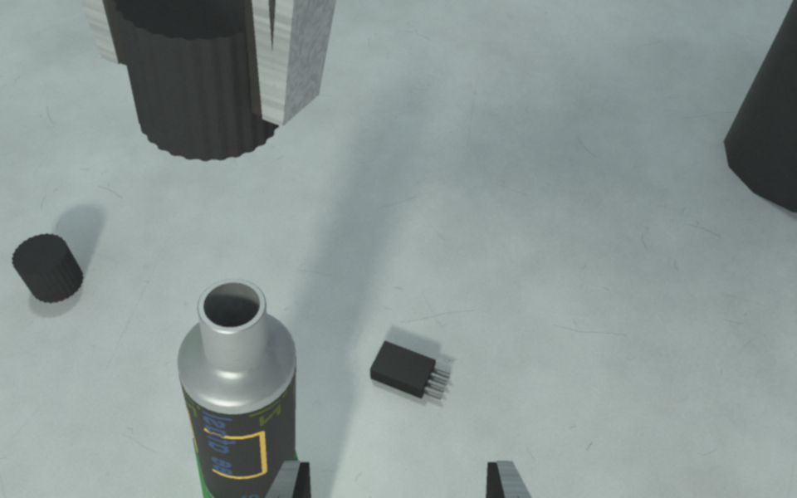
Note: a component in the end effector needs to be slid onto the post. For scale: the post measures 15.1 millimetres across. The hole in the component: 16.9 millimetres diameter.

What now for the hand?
It's lined up and straight, so guide it straight on.
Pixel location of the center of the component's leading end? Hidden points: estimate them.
[211, 114]
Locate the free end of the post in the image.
[231, 304]
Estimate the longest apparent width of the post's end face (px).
69
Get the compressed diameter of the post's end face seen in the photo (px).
54
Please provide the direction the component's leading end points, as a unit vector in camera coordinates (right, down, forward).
[-0.11, 0.65, 0.75]
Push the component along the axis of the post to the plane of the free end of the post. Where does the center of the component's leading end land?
[231, 304]
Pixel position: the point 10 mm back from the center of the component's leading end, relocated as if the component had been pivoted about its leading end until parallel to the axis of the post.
[205, 63]
